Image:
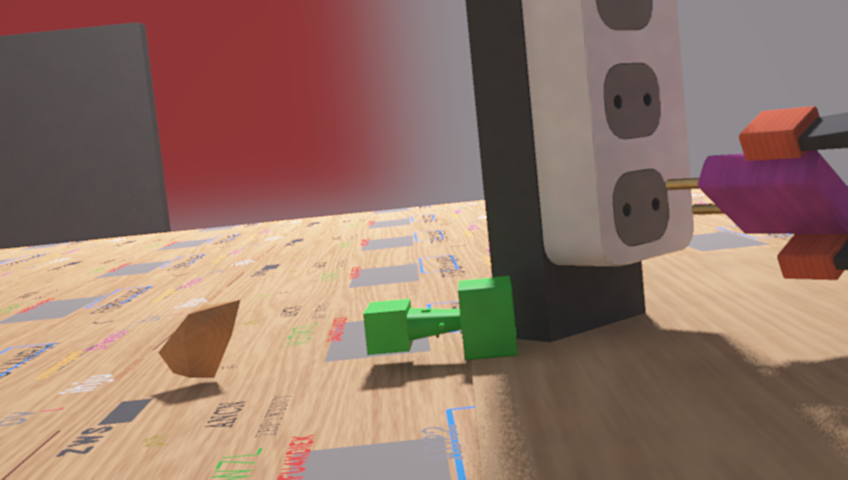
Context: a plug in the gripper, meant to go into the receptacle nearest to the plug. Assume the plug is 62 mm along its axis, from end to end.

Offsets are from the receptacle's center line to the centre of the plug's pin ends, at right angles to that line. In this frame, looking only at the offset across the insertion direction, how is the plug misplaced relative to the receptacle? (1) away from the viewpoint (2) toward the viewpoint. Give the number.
2
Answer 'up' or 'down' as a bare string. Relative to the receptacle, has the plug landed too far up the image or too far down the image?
up
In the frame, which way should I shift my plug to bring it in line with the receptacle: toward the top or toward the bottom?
bottom
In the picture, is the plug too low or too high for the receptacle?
It's too high in the picture.
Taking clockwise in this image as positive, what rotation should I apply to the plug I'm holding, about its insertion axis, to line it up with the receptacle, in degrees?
-36°
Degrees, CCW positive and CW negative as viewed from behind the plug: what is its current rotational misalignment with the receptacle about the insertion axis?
-36°
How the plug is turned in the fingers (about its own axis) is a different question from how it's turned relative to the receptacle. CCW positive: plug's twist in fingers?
+31°
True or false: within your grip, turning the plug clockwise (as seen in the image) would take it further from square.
False
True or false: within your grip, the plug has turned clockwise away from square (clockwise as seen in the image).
False
